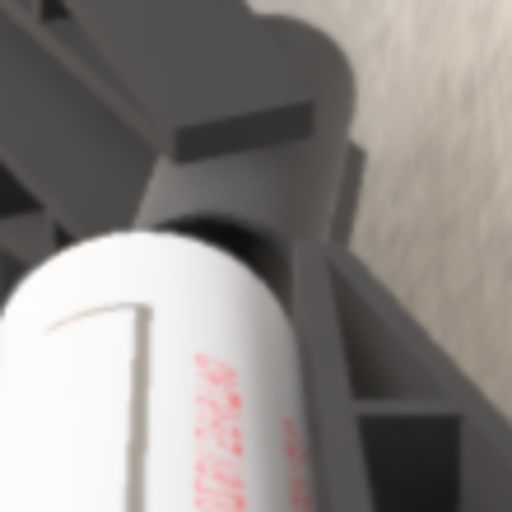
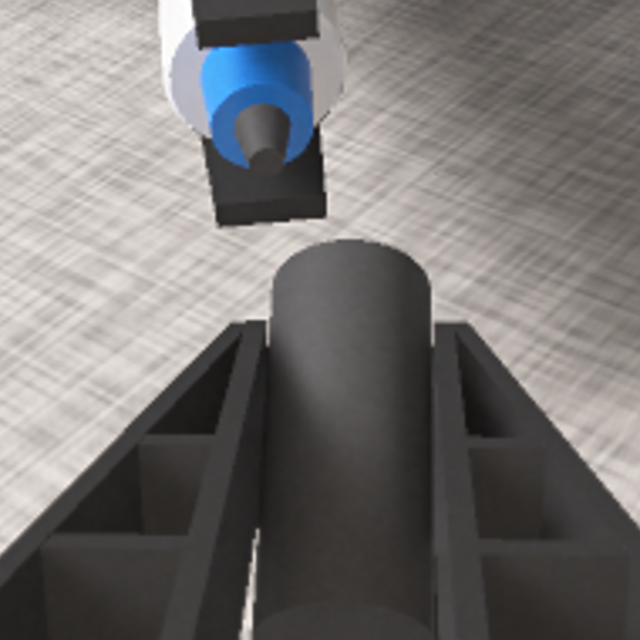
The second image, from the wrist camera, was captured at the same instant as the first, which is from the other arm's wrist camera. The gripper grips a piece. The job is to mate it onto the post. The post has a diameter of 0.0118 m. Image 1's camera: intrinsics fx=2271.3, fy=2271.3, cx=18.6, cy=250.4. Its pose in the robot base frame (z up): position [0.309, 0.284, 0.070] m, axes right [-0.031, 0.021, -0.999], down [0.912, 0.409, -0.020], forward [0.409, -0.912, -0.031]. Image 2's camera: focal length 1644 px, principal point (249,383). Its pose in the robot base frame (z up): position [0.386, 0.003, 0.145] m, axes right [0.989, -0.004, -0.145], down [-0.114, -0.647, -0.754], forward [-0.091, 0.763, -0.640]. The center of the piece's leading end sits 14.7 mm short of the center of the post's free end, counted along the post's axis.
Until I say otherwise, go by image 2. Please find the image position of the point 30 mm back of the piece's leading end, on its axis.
(344,565)
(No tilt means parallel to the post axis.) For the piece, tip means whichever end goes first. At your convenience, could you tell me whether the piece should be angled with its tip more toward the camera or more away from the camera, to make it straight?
Away
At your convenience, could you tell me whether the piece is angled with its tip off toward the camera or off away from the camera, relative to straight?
Toward
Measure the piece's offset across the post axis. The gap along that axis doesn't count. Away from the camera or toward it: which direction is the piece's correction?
Toward the camera.
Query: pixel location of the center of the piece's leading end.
(351,288)
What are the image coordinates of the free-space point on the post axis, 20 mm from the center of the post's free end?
(283,297)
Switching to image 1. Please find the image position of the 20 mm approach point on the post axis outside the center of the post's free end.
(152,191)
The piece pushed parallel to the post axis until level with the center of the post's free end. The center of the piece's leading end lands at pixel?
(215,374)
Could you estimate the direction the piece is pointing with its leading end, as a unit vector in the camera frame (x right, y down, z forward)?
[-0.22, 0.48, -0.85]
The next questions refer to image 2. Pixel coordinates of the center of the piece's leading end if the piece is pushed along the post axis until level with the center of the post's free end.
(334,192)
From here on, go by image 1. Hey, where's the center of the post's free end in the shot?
(148,287)
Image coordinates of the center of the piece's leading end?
(213,296)
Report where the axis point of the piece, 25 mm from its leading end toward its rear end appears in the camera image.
(255,152)
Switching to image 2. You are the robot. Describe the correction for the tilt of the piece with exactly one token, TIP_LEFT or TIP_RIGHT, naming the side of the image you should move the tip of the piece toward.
TIP_LEFT
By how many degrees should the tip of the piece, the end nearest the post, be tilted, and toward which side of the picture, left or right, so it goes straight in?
8° to the left
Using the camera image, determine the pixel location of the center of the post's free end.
(266,162)
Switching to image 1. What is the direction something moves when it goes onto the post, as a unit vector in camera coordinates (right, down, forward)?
[-0.07, 0.36, -0.93]
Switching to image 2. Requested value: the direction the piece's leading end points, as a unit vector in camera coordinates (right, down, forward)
[0.05, -0.81, 0.58]
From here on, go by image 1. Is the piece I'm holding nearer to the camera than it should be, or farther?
It's farther than it should be.
